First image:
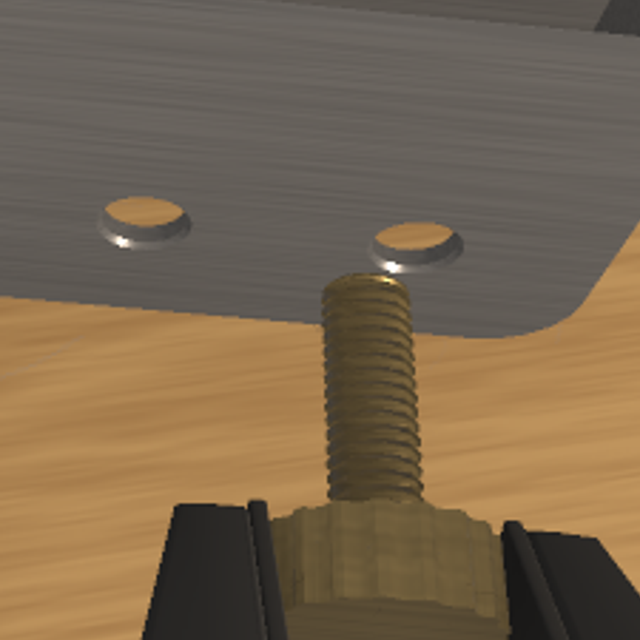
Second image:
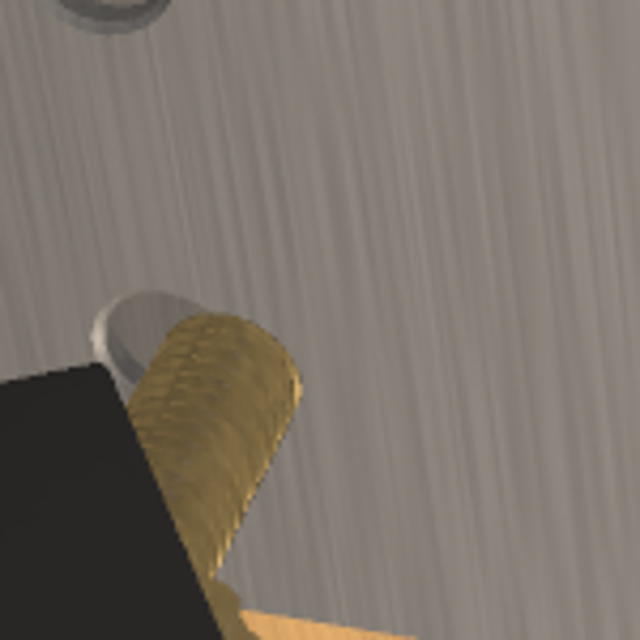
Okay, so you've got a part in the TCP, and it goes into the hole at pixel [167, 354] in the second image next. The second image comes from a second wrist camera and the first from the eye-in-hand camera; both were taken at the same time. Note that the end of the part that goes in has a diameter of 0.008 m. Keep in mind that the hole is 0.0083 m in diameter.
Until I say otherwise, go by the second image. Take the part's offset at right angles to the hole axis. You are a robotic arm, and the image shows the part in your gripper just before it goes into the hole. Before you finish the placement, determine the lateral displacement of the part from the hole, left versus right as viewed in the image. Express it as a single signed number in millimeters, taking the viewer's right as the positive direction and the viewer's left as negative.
+3.6 mm

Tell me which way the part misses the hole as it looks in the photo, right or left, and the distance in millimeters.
Right, 3.6 millimeters

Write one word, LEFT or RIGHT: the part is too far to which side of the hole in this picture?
RIGHT

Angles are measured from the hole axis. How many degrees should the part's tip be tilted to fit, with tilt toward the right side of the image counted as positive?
-2°

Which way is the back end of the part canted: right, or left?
It's canted left.

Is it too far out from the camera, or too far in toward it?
Too far in toward the camera, 10.4 mm.

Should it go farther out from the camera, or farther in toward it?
Farther out from the camera, 10.4 mm.
